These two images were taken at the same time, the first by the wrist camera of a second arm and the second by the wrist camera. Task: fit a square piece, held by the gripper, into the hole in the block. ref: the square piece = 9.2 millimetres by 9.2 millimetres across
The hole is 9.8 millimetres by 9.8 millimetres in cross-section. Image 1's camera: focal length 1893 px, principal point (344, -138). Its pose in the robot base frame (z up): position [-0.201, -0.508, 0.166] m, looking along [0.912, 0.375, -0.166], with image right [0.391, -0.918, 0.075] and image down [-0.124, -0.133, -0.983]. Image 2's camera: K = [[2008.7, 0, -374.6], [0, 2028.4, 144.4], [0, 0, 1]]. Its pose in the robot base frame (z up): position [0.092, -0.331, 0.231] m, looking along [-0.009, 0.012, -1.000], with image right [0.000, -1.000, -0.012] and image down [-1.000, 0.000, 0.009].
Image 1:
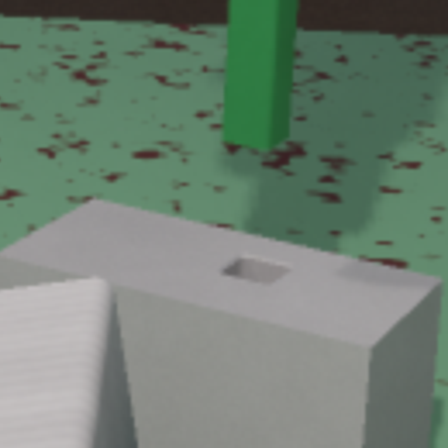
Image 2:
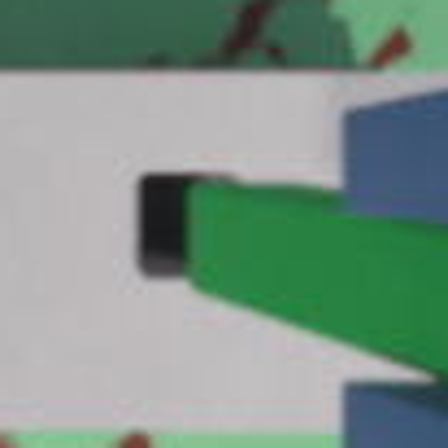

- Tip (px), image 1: (255, 138)
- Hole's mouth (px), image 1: (256, 268)
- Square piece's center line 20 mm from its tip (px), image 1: (262, 25)
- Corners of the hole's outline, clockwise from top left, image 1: (217, 271), (243, 253), (293, 265), (269, 284)
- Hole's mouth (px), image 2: (190, 223)
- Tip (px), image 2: (244, 237)
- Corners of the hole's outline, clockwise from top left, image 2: (138, 171), (243, 171), (243, 276), (138, 276)
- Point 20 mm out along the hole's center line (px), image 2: (254, 235)
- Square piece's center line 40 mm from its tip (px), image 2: (432, 282)
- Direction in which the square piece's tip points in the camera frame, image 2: [0.01, -0.02, 1.00]
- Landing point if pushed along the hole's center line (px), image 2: (171, 224)
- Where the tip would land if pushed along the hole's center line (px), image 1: (246, 266)
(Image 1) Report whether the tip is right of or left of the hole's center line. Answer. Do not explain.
Left
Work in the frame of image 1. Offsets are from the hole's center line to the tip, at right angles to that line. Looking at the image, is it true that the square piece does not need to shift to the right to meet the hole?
No
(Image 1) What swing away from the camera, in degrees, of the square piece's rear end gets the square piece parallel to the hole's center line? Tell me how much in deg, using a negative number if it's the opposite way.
0.7
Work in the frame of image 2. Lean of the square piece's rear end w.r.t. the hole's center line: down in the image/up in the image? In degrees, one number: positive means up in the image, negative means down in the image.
-0.8
